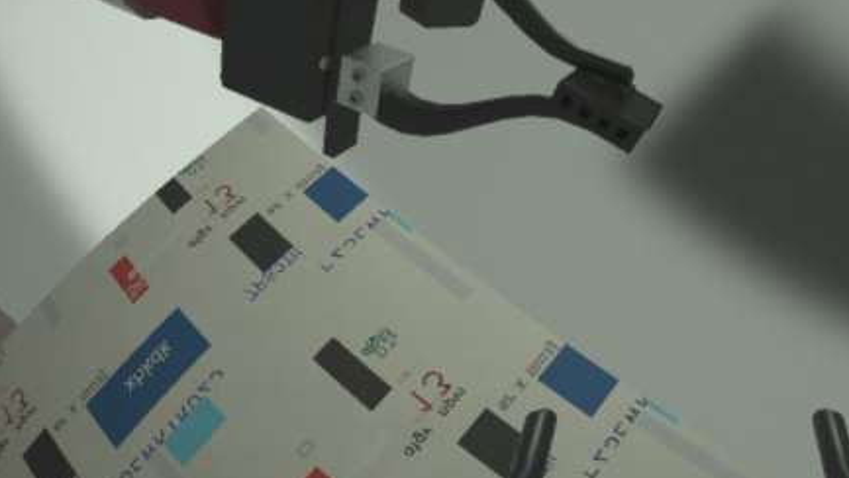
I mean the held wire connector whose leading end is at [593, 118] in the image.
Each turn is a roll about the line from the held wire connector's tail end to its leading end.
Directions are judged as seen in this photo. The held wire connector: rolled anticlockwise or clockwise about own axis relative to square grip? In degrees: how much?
10.0° clockwise

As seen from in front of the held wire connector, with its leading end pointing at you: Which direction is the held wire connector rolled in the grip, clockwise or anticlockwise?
clockwise

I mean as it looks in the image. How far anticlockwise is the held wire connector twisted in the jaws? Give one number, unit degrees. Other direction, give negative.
-10.0

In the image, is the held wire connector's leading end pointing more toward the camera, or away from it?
toward

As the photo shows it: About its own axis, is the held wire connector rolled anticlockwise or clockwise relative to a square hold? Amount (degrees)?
10.0° clockwise
